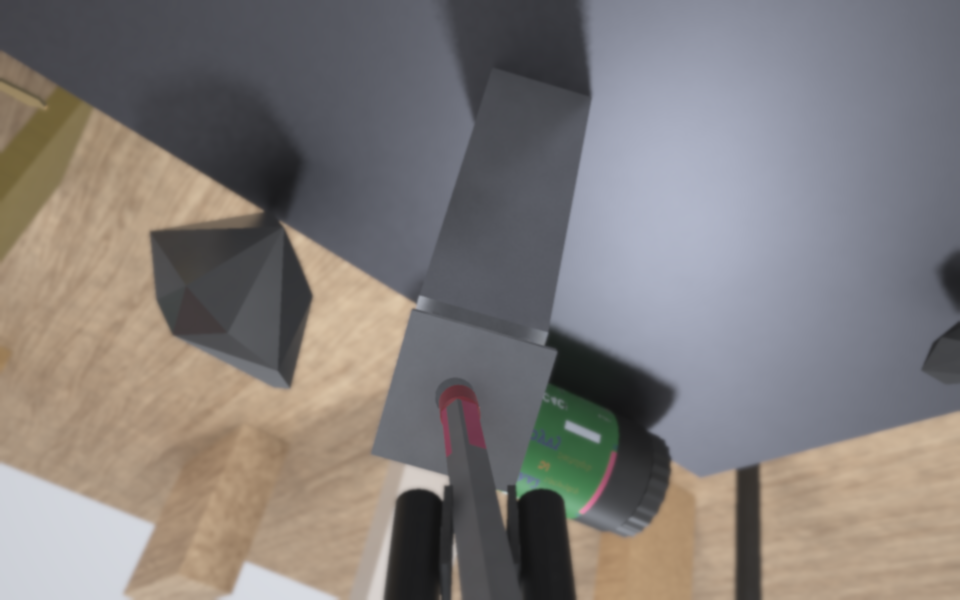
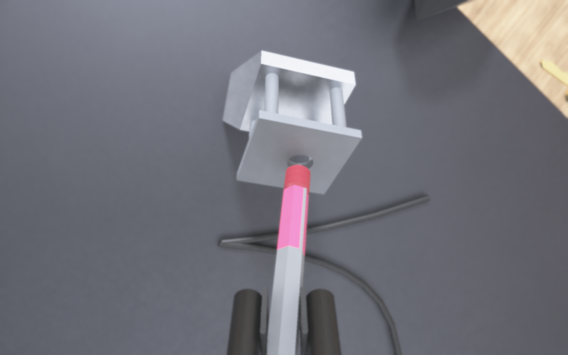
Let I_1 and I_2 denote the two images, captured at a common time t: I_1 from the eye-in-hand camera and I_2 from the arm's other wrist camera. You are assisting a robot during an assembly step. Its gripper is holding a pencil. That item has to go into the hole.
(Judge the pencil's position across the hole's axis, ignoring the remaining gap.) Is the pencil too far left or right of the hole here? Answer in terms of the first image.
right
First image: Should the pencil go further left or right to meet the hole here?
left
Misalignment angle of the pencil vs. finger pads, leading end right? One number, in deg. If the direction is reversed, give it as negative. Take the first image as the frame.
-5
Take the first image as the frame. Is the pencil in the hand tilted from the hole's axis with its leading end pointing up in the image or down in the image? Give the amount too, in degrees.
Up, 5 deg
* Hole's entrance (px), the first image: (455, 397)
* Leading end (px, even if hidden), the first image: (458, 401)
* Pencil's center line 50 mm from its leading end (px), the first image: (475, 502)
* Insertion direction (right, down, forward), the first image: [0.00, -0.13, 0.99]
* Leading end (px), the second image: (298, 171)
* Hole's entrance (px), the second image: (300, 163)
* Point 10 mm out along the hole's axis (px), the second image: (300, 185)
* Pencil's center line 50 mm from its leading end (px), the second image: (286, 299)
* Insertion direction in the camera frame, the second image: [0.00, -0.82, 0.57]
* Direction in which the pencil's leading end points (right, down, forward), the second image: [0.09, -0.76, 0.64]
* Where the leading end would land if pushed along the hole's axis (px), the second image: (298, 162)
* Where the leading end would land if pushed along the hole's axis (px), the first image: (458, 397)
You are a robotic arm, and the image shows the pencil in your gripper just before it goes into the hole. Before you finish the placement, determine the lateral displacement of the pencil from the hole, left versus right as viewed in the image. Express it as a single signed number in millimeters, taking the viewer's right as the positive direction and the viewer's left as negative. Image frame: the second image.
-0.8 mm
